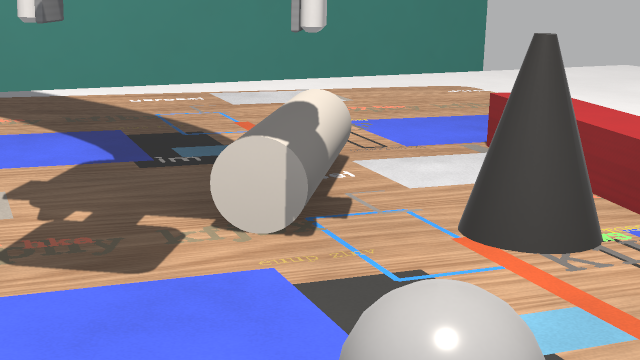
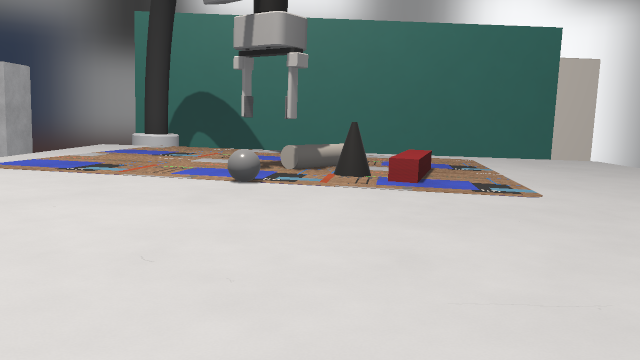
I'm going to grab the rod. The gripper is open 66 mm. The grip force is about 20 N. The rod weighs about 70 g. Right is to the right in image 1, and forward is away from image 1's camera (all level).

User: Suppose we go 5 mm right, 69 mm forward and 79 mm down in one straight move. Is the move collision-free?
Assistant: No
